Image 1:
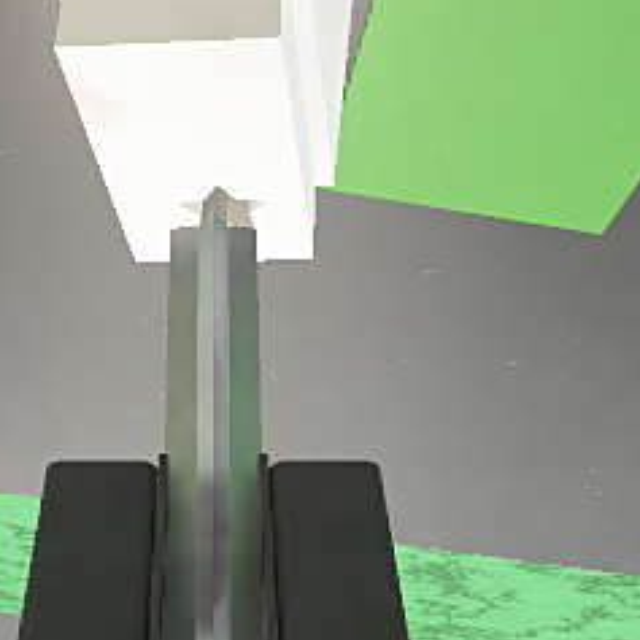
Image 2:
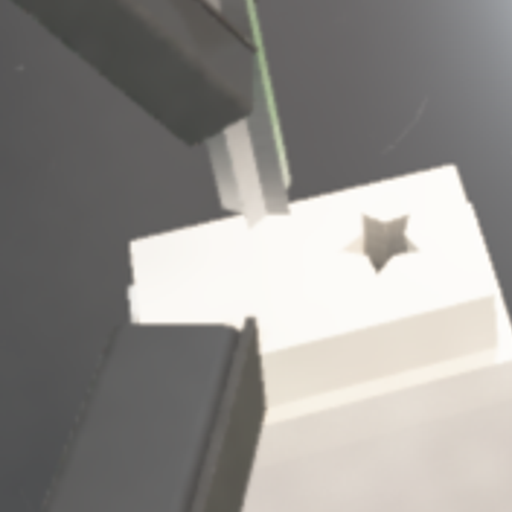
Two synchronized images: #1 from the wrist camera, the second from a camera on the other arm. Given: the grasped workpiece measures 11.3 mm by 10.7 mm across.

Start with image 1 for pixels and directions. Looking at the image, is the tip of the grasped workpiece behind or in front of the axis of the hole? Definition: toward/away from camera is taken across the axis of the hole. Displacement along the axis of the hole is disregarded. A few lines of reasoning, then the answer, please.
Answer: Image 1: leading end at [213, 235], hole at [223, 210]
Image 2: leading end at [260, 202], hole at [382, 240]
Let g be the gap along the axis, d the offset away from image 1's camera, and s the offset to the right in image 1
s ≈ -1.2 mm
In image 1 it looks 3.3 mm out along the axis: 0.86 g + 0.51 d = 3.3
In image 2 it looks -18.2 mm across the axis (right is positive): 1.0 d + 0.07 s = -18.2
Solving: g = 14.6 mm, d = -18.1 mm
Answer: in front
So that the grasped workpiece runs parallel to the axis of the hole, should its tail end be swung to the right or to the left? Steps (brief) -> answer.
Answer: Leading end at [213, 235]
50 mm back along its center line: [213, 633]
If it were straight, that would be at [190, 634]
The difference has a component of 23.1 px to the right
At about 9.17 px/mm, that's 23.1 / 9.17 = 2.5 mm
Its tail end leans asin(2.5 / 50) = 3° that way, so its leading end points to the left
Answer: left
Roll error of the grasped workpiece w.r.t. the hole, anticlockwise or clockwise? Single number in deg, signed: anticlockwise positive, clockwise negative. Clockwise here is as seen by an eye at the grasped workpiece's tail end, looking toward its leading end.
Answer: -8
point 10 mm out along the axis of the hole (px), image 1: [219, 270]
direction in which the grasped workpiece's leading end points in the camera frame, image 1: [0.00, -0.82, 0.57]
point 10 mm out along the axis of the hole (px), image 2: [376, 202]
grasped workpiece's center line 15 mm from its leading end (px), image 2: [245, 136]
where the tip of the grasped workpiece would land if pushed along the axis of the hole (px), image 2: [272, 258]
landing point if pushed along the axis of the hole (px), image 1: [218, 142]
